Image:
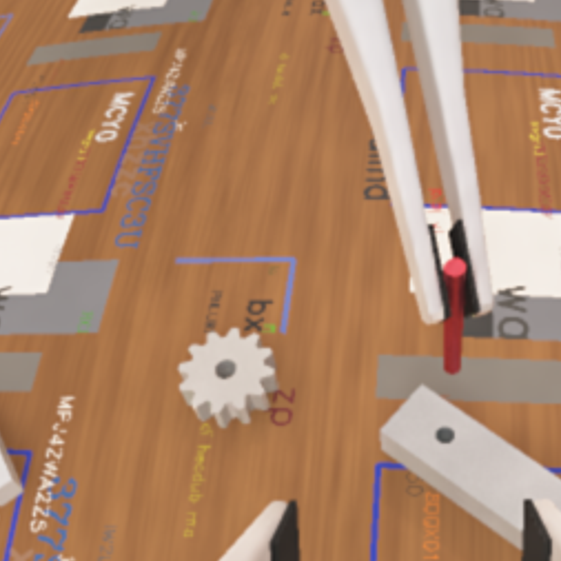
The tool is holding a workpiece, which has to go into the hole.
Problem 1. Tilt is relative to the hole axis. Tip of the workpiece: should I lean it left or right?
Left.

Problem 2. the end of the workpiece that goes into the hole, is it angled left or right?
right

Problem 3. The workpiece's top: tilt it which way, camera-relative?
Away from the camera.
